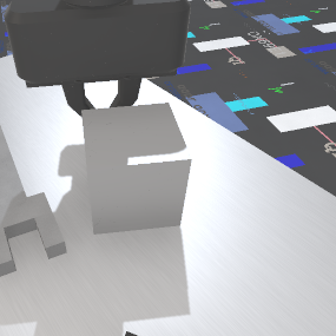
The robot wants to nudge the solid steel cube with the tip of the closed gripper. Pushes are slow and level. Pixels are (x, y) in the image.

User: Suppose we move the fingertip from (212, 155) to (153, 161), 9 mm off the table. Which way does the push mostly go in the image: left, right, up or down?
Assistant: left

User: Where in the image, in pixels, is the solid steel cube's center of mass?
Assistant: (131, 168)

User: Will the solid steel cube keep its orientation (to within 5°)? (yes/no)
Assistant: no
